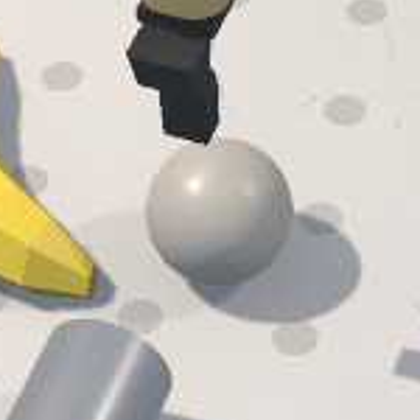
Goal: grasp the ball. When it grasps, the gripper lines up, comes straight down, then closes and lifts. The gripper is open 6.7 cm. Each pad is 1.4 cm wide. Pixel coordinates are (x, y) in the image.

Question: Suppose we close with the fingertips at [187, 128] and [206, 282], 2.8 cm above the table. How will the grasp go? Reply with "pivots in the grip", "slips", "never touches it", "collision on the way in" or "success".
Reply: success
